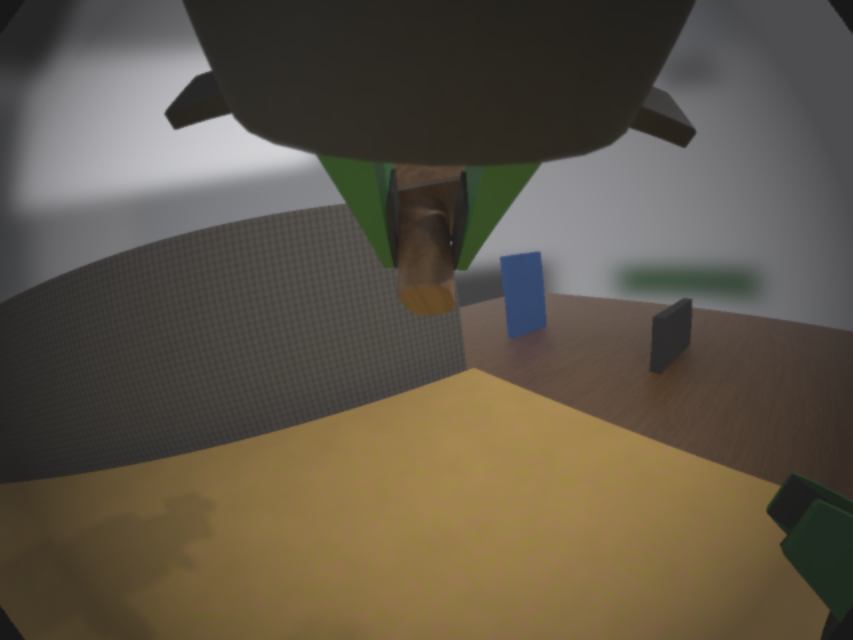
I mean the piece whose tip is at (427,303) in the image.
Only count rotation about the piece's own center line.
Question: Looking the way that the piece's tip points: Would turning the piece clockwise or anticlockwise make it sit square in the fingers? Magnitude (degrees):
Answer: 15° anticlockwise
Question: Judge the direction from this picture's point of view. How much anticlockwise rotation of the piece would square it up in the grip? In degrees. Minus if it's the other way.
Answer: -15
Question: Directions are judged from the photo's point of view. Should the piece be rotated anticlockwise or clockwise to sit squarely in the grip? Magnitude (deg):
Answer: 15° clockwise
